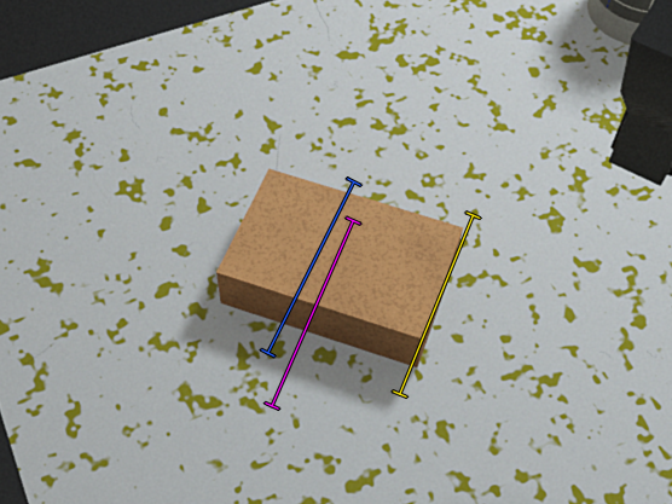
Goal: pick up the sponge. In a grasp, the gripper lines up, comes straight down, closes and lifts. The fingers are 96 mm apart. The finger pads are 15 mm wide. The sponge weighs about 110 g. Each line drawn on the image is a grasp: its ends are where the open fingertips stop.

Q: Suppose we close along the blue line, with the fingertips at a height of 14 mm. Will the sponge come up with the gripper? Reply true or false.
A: true
